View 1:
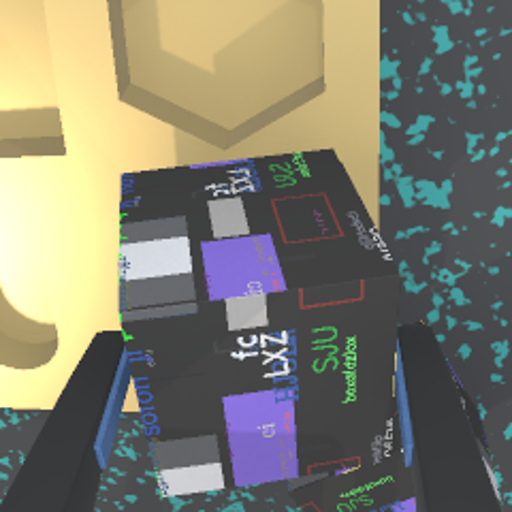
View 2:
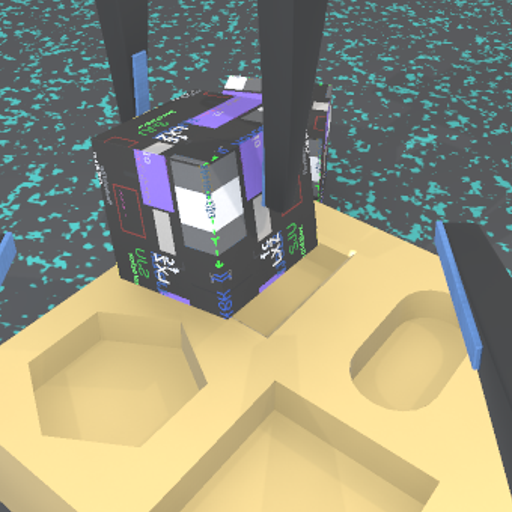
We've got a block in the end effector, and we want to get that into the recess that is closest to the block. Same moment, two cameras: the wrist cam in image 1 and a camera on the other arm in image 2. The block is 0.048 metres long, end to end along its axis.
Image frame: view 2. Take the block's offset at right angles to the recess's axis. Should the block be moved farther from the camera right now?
Yes
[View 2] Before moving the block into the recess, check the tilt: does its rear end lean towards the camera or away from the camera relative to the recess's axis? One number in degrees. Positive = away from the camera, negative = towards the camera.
+9
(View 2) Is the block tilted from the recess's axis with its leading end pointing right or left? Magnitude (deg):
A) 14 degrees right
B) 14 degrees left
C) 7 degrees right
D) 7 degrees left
C
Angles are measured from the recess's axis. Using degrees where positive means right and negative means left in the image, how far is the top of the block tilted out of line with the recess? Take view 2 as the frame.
-7°
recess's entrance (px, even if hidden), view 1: x=237, y=287
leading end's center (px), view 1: x=236, y=250
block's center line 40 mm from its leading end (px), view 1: x=263, y=369
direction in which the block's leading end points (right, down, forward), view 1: [-0.20, -0.50, 0.84]
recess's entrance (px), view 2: x=253, y=259
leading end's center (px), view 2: x=220, y=261
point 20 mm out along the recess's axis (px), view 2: x=254, y=211
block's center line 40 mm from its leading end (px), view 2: x=202, y=146
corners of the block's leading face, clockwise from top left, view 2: x=119, y=278, x=214, y=215, x=318, y=245, x=227, y=320
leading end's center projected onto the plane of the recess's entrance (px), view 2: x=220, y=281
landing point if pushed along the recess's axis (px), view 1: x=239, y=232
